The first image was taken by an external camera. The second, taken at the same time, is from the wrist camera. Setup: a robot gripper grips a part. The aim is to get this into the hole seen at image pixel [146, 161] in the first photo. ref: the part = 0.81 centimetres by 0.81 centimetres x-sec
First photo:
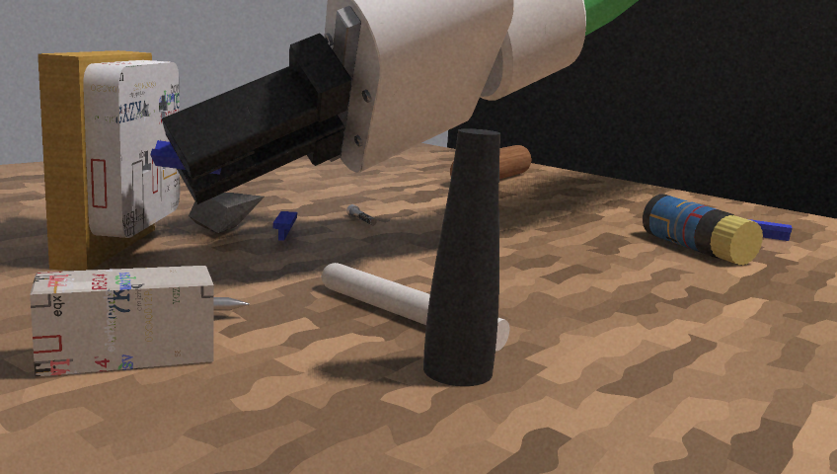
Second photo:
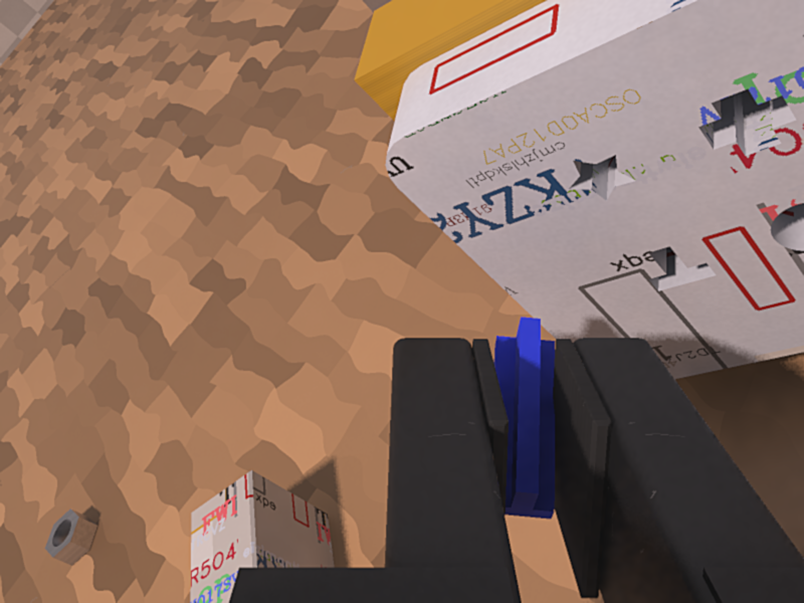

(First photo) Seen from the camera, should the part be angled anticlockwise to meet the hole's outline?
Yes
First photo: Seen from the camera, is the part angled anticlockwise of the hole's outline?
No
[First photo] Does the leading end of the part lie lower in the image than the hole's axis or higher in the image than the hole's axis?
Higher
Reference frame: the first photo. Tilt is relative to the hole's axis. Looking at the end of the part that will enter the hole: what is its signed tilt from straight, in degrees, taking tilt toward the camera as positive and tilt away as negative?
3.1°
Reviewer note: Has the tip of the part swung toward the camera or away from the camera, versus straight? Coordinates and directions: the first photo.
The tip has swung 3.1° toward the camera.
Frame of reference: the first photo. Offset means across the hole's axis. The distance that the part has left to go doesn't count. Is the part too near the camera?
Yes
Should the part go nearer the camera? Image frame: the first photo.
No
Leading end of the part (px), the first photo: (155, 151)
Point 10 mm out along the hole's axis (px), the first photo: (171, 163)
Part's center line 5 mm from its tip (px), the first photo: (168, 152)
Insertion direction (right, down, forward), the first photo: [-1.00, -0.08, 0.04]
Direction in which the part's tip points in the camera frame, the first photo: [-0.99, -0.13, -0.02]
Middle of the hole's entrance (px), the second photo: (673, 266)
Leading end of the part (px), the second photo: (526, 333)
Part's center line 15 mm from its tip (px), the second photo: (524, 432)
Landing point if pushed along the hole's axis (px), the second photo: (533, 271)
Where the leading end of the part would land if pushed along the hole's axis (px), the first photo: (127, 149)
